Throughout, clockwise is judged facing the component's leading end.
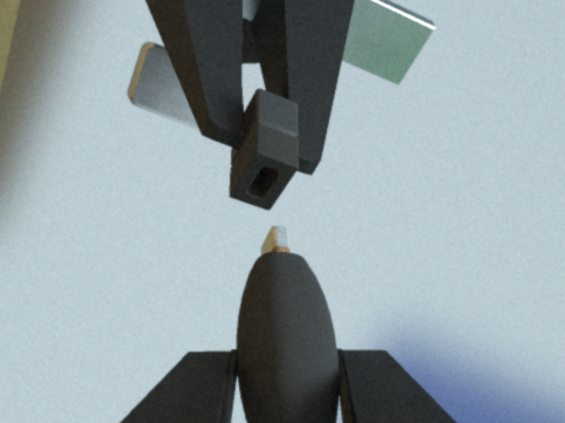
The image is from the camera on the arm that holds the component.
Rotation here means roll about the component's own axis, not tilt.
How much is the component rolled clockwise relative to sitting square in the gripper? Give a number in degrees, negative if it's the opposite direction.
-21
